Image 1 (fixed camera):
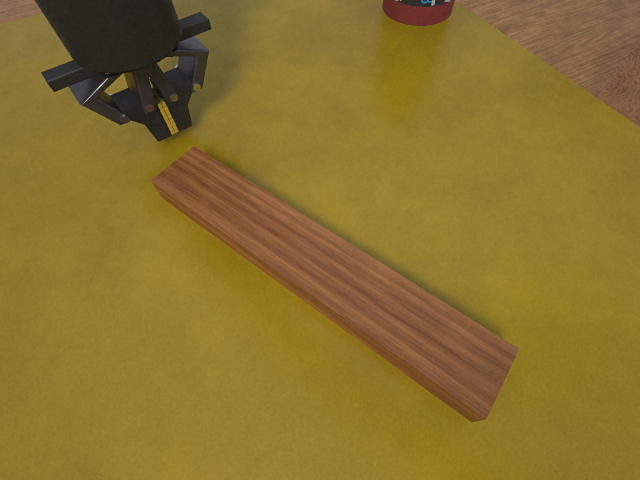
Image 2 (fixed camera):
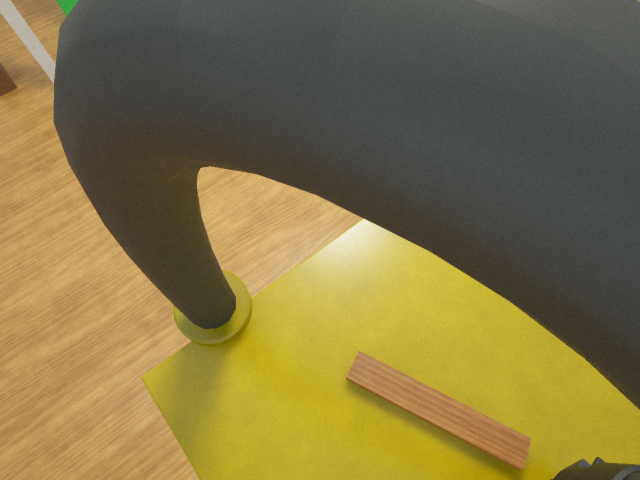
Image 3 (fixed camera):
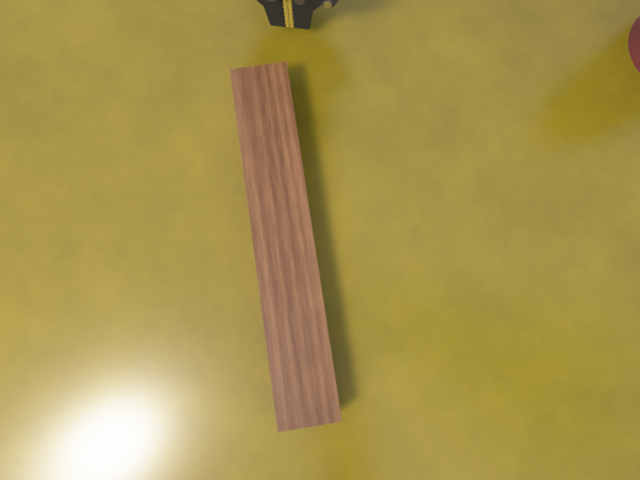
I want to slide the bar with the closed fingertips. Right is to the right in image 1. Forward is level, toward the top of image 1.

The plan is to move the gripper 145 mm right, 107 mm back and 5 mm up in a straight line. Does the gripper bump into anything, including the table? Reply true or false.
true
